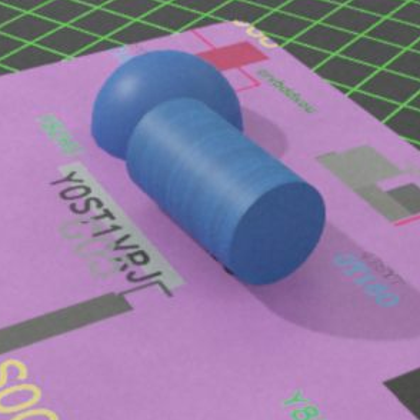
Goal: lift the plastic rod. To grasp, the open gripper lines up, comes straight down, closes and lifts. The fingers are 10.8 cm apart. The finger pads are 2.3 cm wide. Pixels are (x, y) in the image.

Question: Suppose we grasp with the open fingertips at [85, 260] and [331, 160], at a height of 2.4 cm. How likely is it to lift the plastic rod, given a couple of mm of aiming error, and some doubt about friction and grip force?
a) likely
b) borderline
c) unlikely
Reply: b
